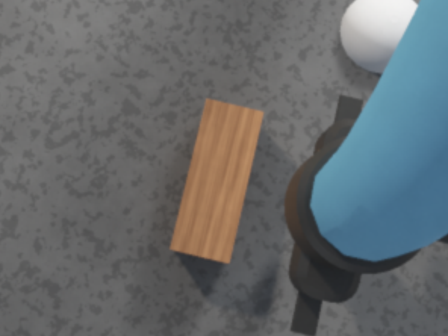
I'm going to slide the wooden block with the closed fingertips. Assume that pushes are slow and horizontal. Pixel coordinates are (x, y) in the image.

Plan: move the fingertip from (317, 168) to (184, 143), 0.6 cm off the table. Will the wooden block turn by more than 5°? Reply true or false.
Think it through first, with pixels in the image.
In the image, it goes mostly left.
The center of mass is at (216, 182).
The push's line passes above the center of mass.
Pushing left, above the center of mass, turns it counterclockwise.
Answer: true
